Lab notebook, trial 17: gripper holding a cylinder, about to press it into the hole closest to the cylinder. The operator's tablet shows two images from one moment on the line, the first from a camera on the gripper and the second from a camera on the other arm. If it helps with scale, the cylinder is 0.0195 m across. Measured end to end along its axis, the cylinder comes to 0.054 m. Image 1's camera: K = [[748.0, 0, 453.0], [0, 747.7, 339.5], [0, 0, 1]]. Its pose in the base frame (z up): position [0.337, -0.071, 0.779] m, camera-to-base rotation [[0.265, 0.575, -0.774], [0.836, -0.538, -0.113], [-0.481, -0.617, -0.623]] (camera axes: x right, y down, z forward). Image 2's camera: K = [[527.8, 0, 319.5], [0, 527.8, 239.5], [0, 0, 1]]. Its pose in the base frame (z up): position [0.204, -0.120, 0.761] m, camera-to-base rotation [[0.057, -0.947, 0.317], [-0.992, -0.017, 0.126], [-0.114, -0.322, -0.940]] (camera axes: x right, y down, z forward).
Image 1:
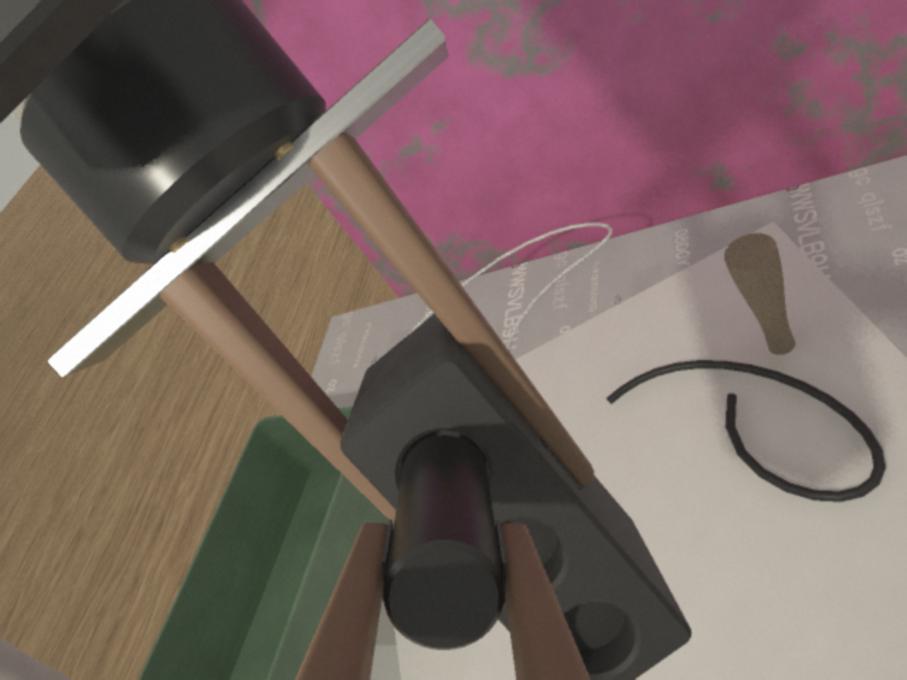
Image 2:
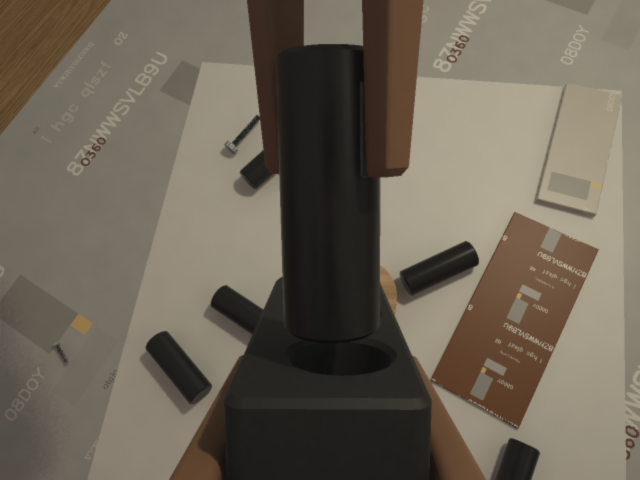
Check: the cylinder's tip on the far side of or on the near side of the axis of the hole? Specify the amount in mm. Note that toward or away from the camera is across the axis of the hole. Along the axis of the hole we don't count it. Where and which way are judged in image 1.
Near side, 2.7 mm

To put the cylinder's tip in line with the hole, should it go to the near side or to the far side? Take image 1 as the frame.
Far side

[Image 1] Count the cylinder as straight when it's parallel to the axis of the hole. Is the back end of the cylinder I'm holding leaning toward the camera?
Yes.

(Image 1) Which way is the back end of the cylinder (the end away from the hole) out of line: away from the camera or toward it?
Toward it
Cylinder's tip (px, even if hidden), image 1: (444, 474)
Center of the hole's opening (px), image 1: (444, 474)
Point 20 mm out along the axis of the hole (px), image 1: (444, 512)
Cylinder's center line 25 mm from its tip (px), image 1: (444, 521)
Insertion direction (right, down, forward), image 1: [-0.02, -0.23, 0.97]
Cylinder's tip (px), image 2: (331, 327)
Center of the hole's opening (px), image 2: (340, 353)
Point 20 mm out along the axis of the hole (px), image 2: (340, 259)
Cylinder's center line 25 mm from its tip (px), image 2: (330, 205)
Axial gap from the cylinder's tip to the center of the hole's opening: 6.2 mm
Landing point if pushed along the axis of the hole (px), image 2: (331, 356)
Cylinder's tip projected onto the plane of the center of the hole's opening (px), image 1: (444, 463)

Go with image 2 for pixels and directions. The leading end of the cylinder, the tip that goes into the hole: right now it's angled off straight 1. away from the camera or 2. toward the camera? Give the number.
1

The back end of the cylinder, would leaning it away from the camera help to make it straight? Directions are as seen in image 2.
Yes
